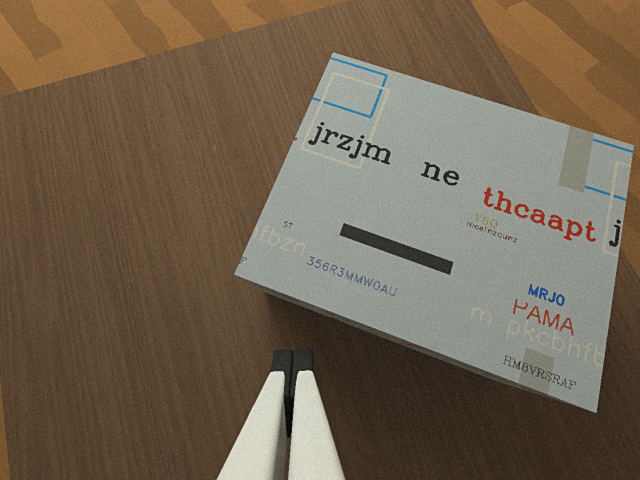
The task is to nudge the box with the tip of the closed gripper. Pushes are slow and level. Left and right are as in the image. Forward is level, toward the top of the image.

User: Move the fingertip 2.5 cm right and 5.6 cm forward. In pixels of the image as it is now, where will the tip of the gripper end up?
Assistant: (352, 232)

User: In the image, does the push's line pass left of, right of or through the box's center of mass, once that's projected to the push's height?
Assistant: Left of it

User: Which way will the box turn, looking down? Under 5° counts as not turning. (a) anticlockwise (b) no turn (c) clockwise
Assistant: c
